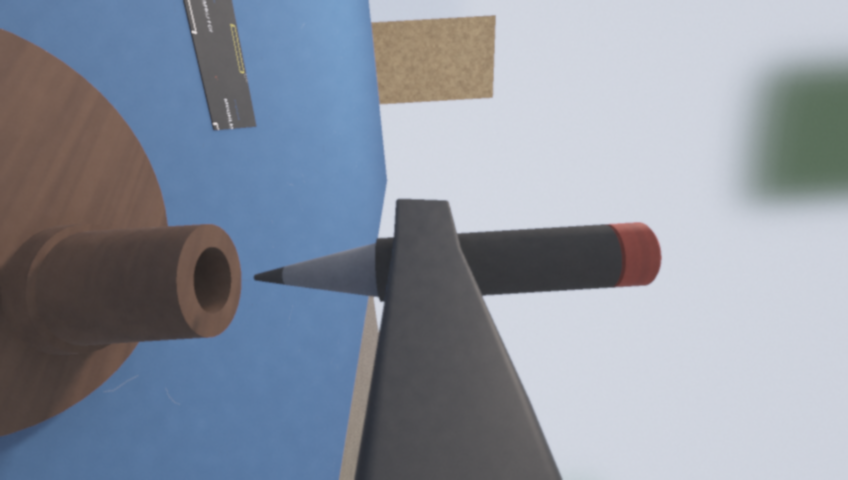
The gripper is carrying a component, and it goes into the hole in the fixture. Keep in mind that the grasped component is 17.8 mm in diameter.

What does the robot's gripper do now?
It's lined up and straight, so push it straight in.
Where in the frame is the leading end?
[255, 277]
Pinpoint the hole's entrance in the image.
[214, 279]
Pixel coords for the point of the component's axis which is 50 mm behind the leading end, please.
[435, 266]
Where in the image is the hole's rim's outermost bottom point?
[214, 313]
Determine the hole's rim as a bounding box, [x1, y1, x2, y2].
[193, 246, 231, 313]
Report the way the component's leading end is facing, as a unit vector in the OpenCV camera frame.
[-1.00, 0.06, -0.01]
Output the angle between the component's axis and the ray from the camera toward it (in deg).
66 deg
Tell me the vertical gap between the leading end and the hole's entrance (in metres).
0.0114 m
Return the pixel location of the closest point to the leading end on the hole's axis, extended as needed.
[255, 277]
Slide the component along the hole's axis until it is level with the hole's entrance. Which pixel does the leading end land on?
[213, 280]
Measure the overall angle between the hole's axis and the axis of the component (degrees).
0 deg
